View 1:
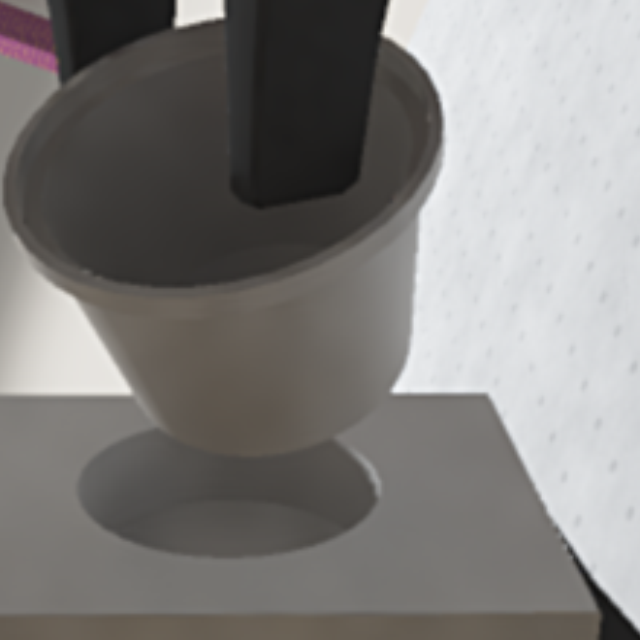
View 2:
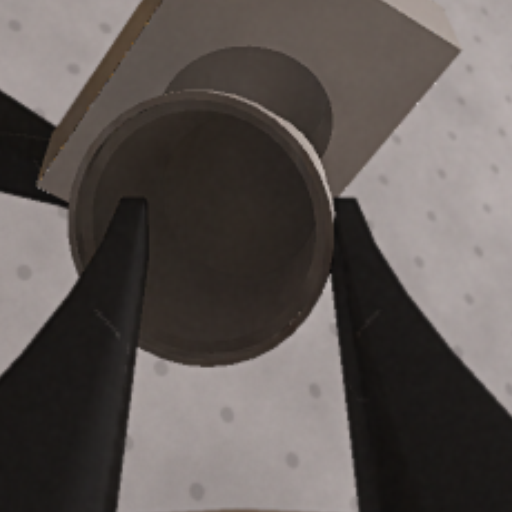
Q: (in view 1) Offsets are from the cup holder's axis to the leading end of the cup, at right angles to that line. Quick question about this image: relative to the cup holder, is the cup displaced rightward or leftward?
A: It's displaced rightward.
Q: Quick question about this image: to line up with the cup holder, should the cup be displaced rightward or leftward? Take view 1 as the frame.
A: It should be displaced leftward.
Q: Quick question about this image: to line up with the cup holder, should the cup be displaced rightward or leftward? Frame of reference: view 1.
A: It should be displaced leftward.
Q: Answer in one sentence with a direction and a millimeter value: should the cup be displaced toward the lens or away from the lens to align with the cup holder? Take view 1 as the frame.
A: It should be displaced 2 mm toward the lens.
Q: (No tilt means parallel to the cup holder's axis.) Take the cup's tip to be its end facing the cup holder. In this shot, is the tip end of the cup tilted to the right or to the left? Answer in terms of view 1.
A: It's tilted to the right.
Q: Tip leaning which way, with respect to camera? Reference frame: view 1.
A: Away from the camera.
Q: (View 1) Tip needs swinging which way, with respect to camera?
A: Toward the camera.
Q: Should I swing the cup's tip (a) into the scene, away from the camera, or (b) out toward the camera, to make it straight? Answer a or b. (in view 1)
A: b
